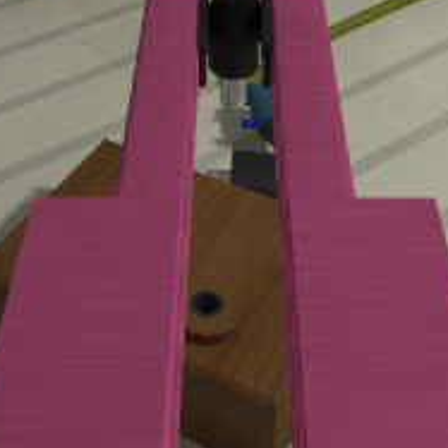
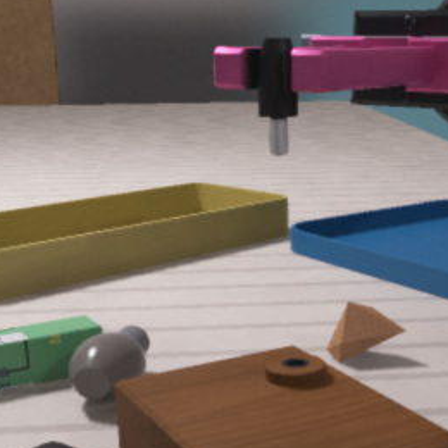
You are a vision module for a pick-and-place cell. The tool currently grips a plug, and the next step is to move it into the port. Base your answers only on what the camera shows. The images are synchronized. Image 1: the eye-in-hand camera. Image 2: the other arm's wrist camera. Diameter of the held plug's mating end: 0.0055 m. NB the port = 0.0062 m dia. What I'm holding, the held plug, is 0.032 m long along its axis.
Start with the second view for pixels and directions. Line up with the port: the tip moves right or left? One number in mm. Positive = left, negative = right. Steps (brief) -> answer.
Tip at (278, 154), port at (295, 363)
Gap along the axis ≈ 63.1 mm
Pushed straight in, it lands at (282, 359)
Its miss has a component of 13.4 px left
Scale that way ≈ 3.22 px/mm
Offset = 13.4 / 3.22 = 4.2 mm
So: -4.2
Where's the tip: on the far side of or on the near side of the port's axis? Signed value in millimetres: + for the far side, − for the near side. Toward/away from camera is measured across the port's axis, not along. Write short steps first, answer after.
The second view: tip at (278, 154), port at (295, 363)
The first view: tip at (232, 105), port at (207, 303)
Let g be the gap along the axis, d the offset away from the second view's camera, and s the offset to the right in the second view
s ≈ -4.2 mm
In the second view it looks 60.3 mm out along the axis: 0.94 g + 0.35 d = 60.3
In the first view it looks 42.1 mm out along the axis: 0.67 g - 0.62 d - 0.4 s = 42.1
Solving: g = 63.1 mm, d = 2.9 mm
So: +2.9
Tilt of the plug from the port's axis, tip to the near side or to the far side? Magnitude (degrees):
0 degrees
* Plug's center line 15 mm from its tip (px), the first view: (234, 49)
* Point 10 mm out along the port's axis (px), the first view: (207, 275)
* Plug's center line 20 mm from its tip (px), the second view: (277, 83)
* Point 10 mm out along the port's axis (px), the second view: (295, 332)
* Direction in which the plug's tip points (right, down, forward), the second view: [0.01, 0.95, 0.31]
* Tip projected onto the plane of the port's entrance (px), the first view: (227, 305)
